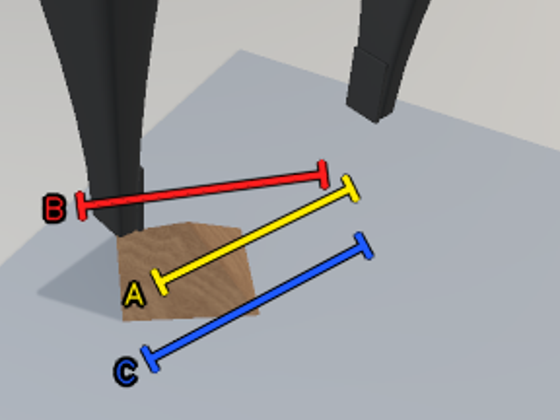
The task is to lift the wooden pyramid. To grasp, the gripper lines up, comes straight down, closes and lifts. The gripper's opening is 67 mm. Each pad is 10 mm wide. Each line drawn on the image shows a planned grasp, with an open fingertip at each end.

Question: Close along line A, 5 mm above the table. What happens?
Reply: A finger hits the wooden pyramid on the way in.
